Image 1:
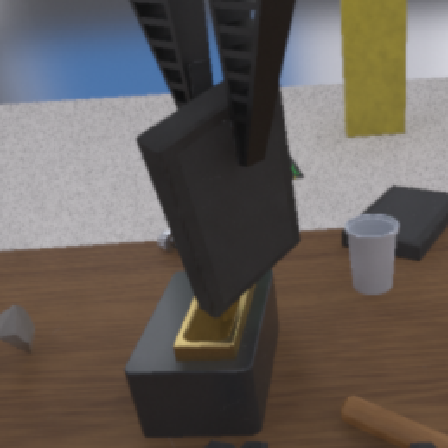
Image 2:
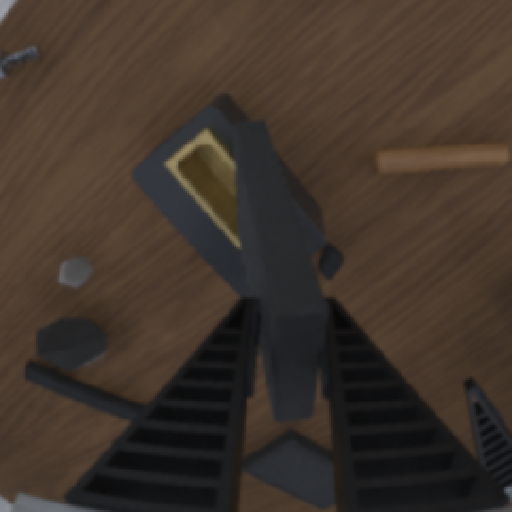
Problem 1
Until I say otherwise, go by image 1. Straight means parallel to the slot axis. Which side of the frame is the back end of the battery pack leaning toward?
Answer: Left
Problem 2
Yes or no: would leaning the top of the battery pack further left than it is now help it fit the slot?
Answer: no
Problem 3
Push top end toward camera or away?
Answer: away
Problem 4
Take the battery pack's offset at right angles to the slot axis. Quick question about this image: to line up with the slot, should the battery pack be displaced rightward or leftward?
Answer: It should be displaced leftward.
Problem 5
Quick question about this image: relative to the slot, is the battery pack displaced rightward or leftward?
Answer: It's displaced rightward.
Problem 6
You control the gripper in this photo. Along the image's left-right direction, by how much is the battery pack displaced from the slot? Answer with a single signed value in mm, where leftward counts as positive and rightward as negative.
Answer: -16 mm
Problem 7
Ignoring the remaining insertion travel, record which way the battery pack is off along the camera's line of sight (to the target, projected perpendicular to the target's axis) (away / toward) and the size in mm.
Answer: Away, 4 mm
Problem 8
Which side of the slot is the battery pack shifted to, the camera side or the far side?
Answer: The far side, 4 mm.
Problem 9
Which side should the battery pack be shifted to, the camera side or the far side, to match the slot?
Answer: The camera side, 4 mm.
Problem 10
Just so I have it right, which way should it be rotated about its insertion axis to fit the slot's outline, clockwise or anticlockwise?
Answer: Anticlockwise
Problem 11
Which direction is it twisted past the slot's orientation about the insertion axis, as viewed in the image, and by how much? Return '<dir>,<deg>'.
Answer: clockwise,38
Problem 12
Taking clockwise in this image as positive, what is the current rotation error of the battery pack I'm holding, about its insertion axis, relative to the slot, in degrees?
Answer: +38°
